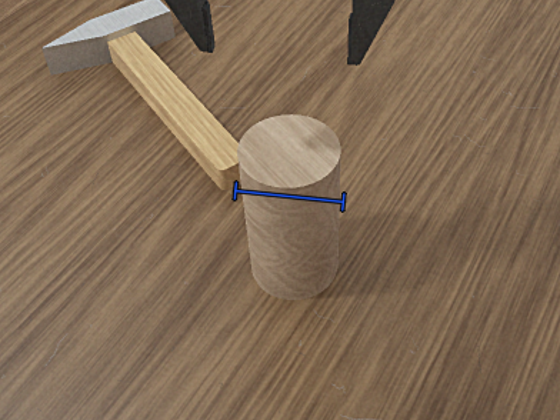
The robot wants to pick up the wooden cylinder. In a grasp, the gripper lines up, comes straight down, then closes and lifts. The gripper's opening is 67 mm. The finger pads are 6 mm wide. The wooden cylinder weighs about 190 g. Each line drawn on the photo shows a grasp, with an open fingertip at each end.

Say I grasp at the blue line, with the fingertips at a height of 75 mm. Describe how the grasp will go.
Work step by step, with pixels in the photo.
Open fingertips: [235, 190] and [343, 201]
Way in: clear.
The fingers overlap it by 37 mm from their tips.
Width at the pads: 59 mm
Once gripped, the pads press on it head-on.
Weight: about 190 g
Center of mass: [292, 211], 4 mm horizontally from the middle of where it's gripped
The pads can hold that.
Answer: It's held firmly, and lifts cleanly.
